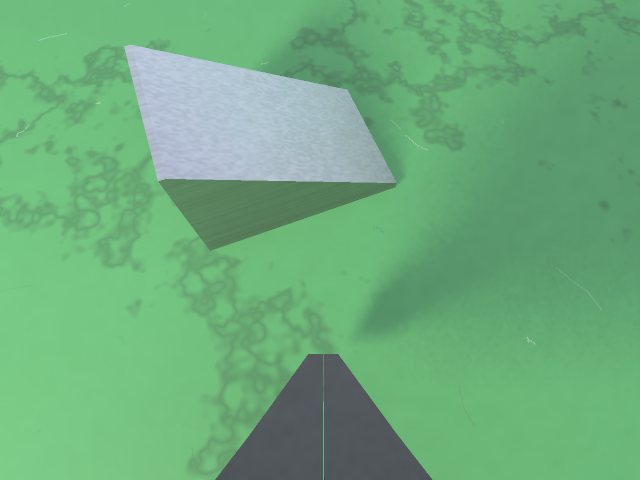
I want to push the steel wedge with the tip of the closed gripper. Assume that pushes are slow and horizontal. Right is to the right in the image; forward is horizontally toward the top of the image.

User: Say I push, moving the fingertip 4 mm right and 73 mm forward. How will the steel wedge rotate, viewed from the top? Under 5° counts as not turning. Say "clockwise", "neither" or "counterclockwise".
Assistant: counterclockwise
